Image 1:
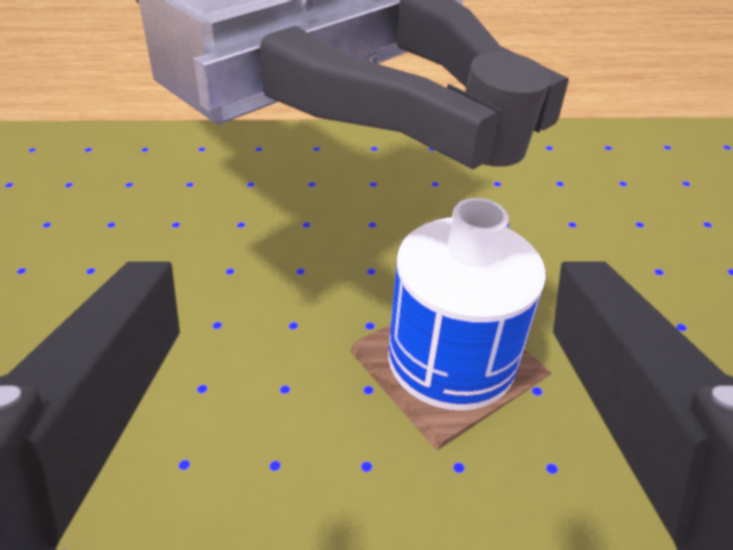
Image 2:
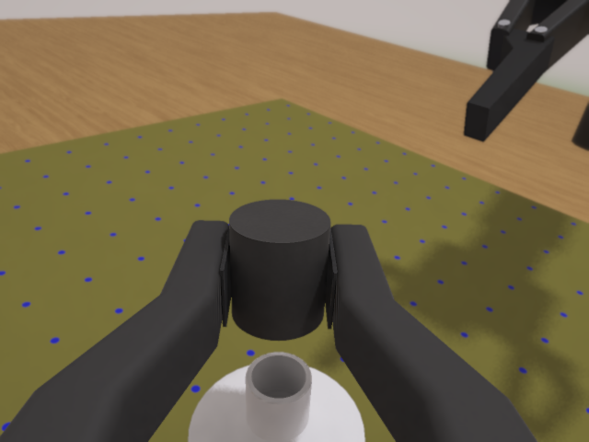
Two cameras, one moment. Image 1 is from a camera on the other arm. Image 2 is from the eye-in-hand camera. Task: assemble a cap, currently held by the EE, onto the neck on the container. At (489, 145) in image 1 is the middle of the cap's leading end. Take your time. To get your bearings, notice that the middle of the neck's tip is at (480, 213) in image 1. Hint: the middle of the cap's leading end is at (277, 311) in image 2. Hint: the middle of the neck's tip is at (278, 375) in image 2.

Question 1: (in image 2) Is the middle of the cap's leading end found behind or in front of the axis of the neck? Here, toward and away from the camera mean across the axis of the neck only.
in front
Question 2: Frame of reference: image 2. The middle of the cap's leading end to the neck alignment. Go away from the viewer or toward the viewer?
away
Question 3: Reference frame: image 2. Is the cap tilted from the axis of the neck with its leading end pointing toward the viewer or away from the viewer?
toward
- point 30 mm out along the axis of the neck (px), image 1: (495, 140)
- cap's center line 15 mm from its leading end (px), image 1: (501, 105)
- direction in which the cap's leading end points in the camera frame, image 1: [-0.10, 0.69, 0.72]
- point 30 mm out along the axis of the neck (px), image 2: (281, 296)
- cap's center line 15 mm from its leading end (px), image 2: (279, 262)
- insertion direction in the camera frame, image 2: [-0.04, 0.86, 0.51]
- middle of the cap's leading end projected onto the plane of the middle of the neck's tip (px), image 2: (275, 382)
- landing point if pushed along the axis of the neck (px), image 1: (477, 209)
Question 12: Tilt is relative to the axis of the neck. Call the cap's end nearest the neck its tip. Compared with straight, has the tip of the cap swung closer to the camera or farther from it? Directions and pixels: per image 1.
farther
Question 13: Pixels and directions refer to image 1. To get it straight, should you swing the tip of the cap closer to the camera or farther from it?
closer
